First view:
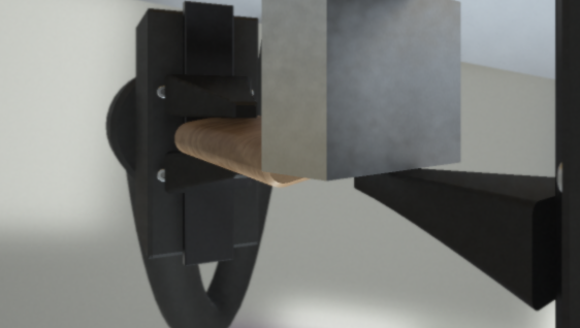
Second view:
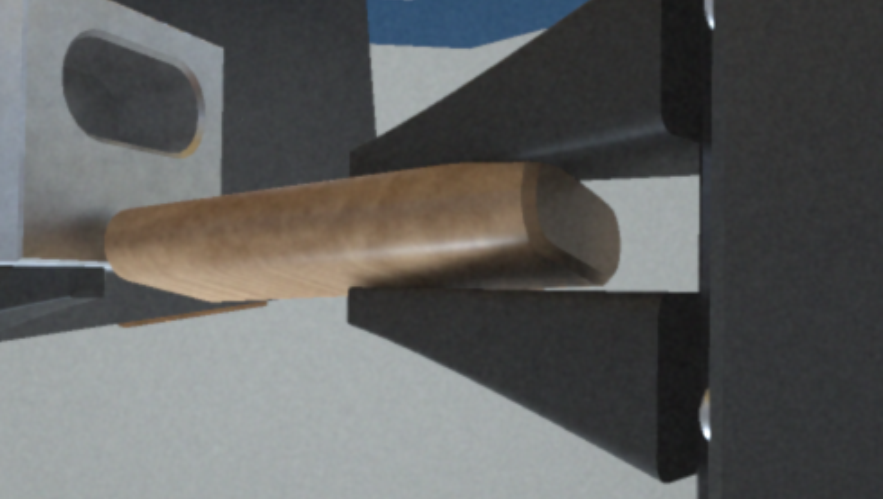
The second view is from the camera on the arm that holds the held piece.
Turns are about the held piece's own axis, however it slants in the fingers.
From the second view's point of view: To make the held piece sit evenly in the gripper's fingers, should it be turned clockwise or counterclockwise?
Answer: counterclockwise
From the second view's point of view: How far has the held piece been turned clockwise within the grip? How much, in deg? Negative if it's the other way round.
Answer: +11
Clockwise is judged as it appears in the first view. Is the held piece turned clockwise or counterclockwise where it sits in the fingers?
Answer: counterclockwise
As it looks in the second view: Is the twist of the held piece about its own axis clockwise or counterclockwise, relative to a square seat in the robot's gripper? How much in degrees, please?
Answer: clockwise, 11°
